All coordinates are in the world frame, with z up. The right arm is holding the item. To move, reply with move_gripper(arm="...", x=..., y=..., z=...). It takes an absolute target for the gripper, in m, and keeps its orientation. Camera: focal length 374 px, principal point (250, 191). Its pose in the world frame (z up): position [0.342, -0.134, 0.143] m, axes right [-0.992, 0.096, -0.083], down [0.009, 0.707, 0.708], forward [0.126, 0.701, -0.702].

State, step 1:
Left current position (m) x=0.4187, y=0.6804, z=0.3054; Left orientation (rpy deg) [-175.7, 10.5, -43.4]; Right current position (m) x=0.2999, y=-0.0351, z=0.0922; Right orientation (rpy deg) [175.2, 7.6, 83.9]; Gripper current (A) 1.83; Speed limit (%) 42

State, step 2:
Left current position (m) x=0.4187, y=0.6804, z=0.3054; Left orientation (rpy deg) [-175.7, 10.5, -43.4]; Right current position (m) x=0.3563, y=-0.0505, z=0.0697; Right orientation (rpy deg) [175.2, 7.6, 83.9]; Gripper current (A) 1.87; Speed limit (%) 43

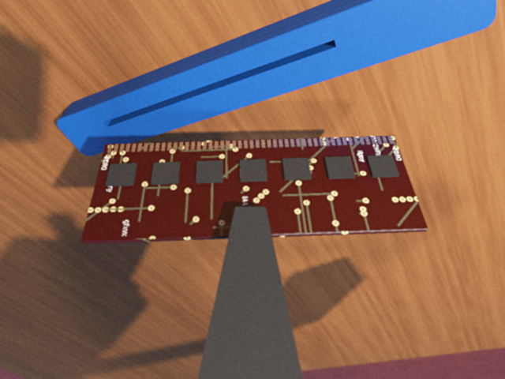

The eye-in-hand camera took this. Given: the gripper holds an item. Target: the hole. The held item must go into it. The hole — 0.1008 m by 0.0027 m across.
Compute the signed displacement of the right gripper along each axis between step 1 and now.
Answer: x=0.0564, y=-0.0154, z=-0.0225

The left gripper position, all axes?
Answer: x=0.4187, y=0.6804, z=0.3054

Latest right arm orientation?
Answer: [175.2, 7.6, 83.9]

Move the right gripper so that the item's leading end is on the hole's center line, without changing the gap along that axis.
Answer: move_gripper(arm="right", x=0.3751, y=-0.0569, z=0.0697)
